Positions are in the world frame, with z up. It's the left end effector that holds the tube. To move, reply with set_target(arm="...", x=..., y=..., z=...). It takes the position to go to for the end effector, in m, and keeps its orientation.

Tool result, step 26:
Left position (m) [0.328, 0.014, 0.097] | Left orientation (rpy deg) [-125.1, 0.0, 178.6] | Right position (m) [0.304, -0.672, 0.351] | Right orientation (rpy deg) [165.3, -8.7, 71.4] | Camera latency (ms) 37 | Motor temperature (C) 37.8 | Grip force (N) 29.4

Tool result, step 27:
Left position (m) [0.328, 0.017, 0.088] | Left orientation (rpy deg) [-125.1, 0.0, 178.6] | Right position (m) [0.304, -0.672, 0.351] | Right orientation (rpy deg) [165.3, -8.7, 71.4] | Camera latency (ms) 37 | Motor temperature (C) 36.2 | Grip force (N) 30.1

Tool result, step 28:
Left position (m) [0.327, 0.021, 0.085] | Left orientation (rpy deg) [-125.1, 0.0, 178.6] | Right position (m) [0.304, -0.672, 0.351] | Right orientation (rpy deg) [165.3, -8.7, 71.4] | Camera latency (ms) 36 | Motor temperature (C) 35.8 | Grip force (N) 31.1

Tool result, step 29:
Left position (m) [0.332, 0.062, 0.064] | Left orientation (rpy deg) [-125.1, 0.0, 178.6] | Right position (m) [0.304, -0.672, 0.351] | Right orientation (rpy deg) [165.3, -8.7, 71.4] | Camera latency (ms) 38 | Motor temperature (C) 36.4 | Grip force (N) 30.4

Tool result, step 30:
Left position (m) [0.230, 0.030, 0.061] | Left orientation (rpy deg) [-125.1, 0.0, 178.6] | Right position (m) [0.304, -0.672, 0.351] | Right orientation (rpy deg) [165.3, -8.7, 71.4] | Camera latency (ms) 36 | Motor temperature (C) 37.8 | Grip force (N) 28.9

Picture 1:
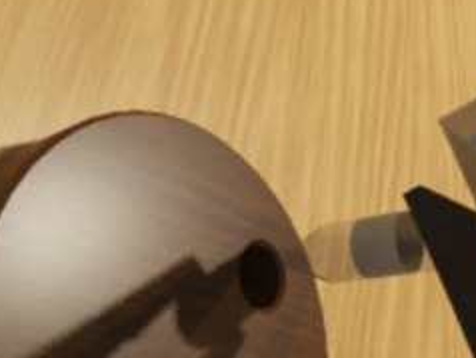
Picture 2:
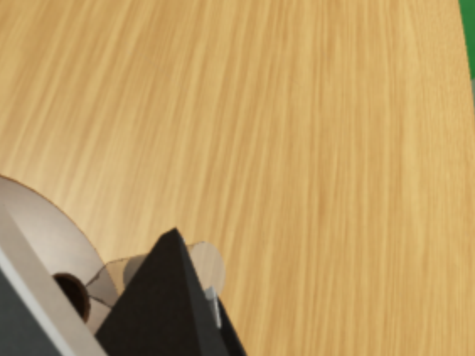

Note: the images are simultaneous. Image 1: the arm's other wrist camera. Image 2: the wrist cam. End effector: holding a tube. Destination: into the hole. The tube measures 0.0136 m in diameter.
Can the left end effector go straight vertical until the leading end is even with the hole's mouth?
set_target(arm="left", x=0.230, y=0.030, z=0.058)
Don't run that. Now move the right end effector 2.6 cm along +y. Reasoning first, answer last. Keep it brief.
Now at [0.304, -0.672, 0.351]
Move by [0.000, 0.026, 0.000]
x: 0.304 + 0.000 = 0.304
y: -0.672 + 0.026 = -0.646
z: 0.351 + 0.000 = 0.351
Final answer: set_target(arm="right", x=0.304, y=-0.646, z=0.351)
